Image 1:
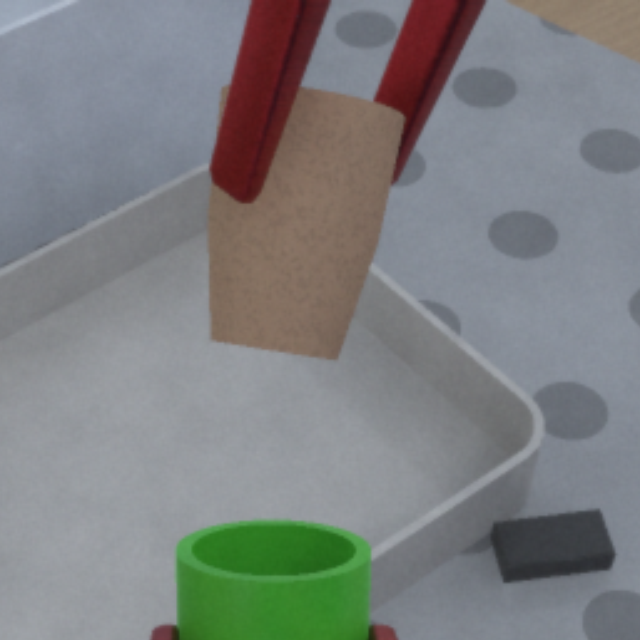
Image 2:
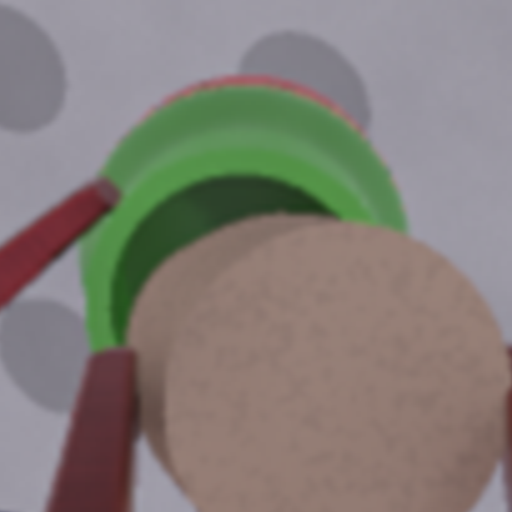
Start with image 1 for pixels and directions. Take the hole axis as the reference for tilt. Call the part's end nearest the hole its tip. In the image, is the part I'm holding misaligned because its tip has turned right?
No

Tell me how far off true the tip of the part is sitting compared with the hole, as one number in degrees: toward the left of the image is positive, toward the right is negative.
8.7°

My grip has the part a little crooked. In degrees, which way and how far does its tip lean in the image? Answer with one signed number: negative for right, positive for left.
8.7°

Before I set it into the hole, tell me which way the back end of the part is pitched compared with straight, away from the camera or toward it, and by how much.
Away from the camera by 9.9°
